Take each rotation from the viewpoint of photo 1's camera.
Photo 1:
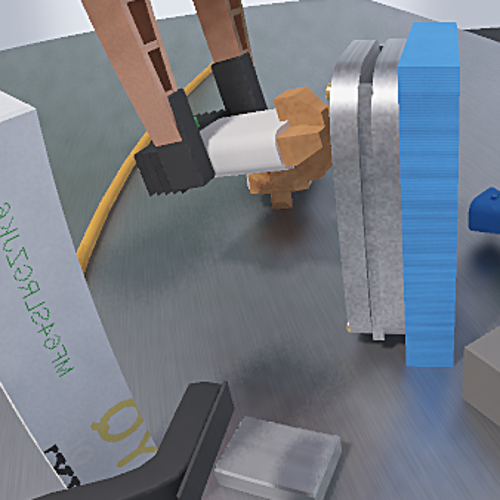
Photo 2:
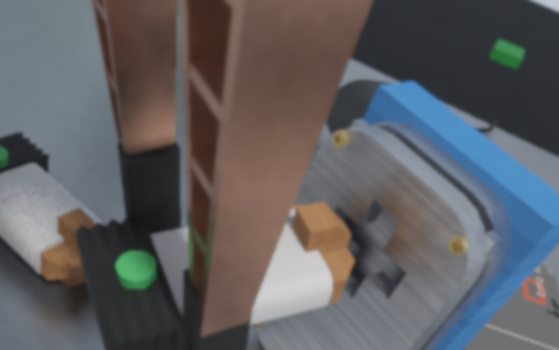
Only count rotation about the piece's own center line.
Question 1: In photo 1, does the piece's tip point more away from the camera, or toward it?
Toward
